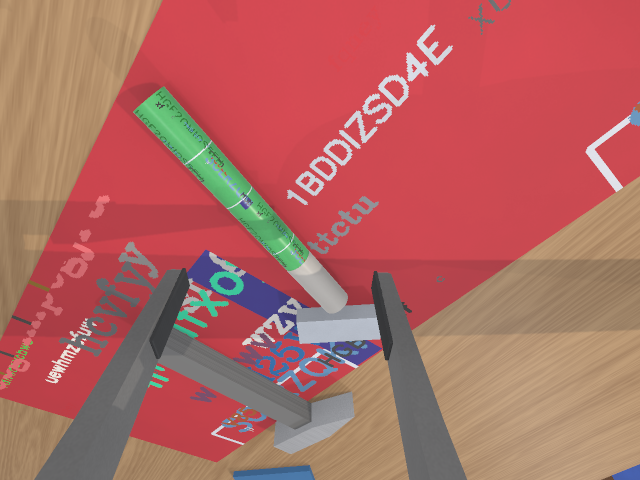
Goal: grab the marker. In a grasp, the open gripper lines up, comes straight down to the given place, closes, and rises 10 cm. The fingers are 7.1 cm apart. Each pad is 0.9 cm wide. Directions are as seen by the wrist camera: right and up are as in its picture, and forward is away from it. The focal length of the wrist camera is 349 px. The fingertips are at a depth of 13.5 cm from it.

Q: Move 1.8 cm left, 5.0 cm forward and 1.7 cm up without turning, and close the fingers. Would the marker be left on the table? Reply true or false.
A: false

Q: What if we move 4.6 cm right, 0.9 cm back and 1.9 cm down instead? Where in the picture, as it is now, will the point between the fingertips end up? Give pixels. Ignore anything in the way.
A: (406, 332)
